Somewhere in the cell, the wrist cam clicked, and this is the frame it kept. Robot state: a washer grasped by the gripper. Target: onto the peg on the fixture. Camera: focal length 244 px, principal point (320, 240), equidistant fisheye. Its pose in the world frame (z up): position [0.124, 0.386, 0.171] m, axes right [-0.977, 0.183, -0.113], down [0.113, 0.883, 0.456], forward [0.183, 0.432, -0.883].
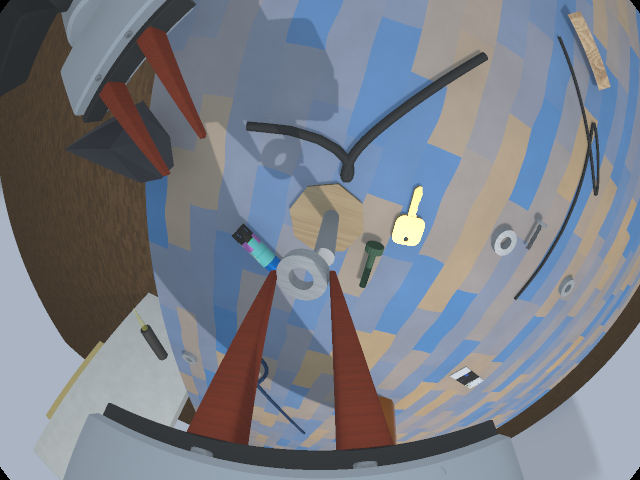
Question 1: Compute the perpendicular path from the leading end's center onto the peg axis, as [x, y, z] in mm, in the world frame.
[-7.0, 2.0, 0.0]
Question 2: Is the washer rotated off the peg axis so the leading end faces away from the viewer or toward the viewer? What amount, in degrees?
0°
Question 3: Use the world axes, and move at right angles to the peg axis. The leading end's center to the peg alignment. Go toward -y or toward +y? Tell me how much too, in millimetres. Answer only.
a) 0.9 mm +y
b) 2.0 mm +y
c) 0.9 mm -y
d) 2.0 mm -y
b
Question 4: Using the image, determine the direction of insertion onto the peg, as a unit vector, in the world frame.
[0.00, 0.00, -1.00]
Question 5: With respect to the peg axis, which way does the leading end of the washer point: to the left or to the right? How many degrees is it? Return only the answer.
right, 9°
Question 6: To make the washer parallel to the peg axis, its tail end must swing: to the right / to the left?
right
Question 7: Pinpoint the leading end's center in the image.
(305, 271)
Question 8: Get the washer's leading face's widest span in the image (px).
51 px
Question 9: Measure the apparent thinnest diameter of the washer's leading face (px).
41 px
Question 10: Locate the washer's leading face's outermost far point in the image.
(301, 290)
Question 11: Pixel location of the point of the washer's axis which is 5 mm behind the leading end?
(302, 276)
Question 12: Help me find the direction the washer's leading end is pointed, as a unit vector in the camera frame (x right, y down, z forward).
[0.26, -0.41, 0.87]
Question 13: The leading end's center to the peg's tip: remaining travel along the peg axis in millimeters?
14.5 mm
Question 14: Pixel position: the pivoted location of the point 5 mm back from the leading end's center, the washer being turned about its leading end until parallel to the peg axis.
(303, 277)
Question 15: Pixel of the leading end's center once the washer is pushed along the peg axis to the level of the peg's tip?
(309, 255)
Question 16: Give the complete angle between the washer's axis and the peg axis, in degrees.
9°
